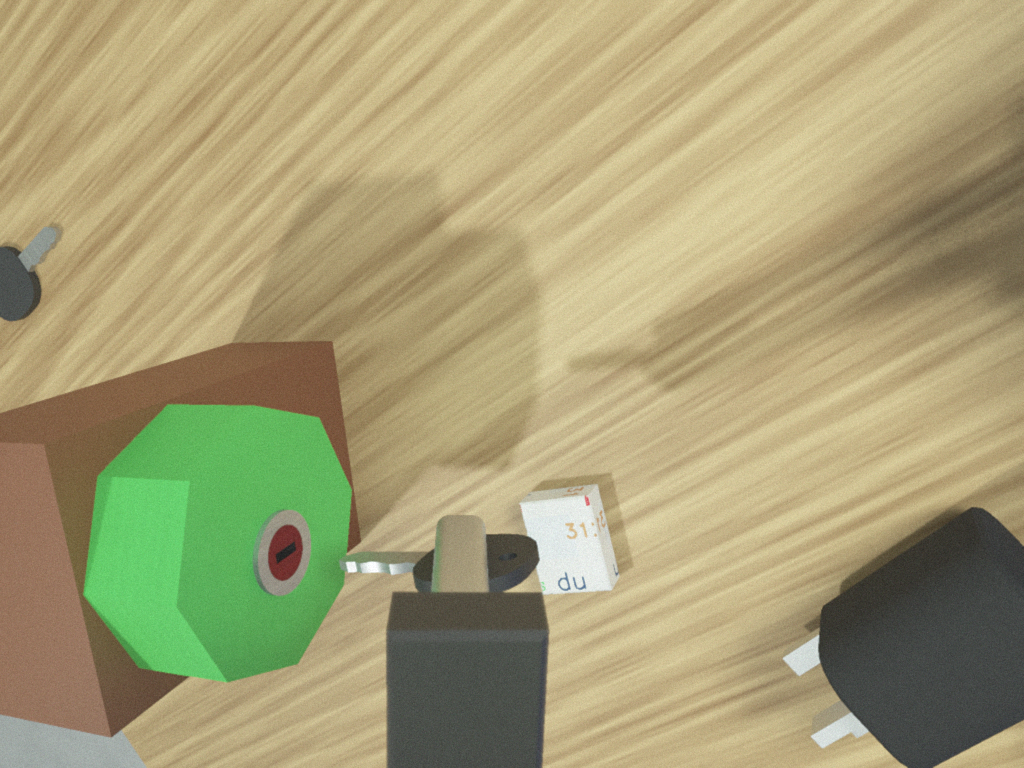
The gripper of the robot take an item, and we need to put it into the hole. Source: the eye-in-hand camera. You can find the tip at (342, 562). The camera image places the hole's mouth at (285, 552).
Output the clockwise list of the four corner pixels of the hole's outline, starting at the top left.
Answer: (275, 554), (294, 540), (296, 550), (276, 564)
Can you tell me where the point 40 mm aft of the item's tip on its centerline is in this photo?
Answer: (499, 564)
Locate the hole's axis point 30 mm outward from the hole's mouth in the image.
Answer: (394, 562)
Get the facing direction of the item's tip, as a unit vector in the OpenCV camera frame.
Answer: [-0.92, 0.07, 0.39]
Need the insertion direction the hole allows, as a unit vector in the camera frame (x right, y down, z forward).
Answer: [-0.93, 0.00, 0.37]
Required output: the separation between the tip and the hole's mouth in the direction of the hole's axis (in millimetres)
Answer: 18.0 mm
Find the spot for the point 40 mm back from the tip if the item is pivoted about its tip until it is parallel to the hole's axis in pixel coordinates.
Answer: (502, 577)
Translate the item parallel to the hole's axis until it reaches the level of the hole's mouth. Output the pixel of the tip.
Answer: (278, 556)
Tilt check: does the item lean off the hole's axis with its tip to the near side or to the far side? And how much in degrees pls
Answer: Far side, 2.4 deg
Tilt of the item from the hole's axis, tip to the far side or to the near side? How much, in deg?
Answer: Far side, 2.4 deg
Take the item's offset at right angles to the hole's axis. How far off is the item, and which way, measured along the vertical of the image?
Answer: 1.1 mm toward the bottom
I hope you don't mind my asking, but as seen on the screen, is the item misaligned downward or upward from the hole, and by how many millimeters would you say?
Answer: Downward, 1.1 mm
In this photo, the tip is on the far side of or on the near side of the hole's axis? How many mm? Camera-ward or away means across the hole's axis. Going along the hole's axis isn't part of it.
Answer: Near side, 2.5 mm
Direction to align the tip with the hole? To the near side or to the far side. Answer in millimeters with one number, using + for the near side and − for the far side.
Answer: -2.5
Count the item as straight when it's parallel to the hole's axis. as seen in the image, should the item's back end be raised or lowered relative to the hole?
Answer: it should be lowered.
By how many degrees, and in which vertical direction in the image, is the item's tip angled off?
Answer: 4.0° down
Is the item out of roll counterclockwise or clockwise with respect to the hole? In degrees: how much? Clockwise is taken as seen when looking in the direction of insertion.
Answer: Clockwise, 1.1 deg
